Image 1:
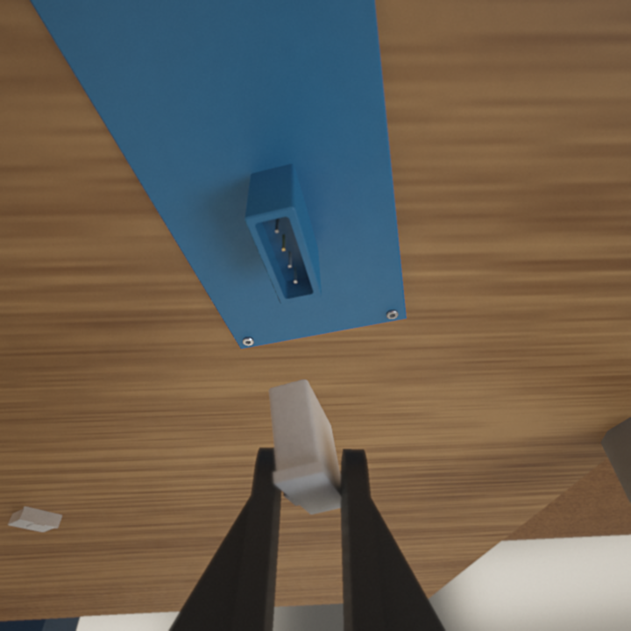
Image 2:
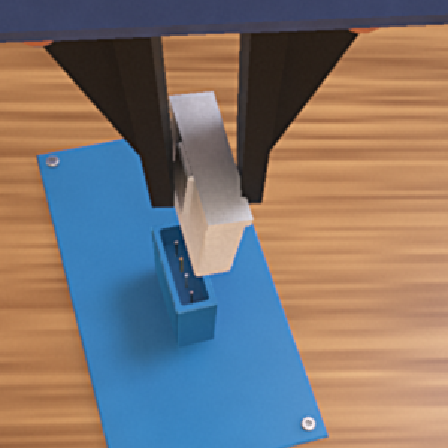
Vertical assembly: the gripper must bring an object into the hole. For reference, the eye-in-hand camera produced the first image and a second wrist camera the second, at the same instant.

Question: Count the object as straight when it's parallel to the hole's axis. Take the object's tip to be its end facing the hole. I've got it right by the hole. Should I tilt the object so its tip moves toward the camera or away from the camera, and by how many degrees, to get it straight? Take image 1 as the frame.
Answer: Tip away from the camera, 4°

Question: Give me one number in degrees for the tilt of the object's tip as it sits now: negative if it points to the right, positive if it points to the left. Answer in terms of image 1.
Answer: +7°

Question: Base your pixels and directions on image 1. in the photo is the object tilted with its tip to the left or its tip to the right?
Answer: left

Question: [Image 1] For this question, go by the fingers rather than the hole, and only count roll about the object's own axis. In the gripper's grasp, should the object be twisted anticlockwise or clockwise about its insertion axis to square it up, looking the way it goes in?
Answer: Clockwise

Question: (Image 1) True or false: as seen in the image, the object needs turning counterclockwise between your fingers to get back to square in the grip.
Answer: False

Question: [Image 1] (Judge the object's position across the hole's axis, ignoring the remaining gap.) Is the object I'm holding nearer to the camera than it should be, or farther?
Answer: It's farther than it should be.

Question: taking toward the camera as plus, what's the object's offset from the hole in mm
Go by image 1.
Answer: -14.4 mm

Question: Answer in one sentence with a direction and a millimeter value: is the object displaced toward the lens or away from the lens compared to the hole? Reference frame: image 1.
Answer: It is displaced 14.4 mm away from the lens.

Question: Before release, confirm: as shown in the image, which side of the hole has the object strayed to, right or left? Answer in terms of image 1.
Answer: Right

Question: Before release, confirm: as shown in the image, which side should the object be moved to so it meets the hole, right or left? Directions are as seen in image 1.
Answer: Left
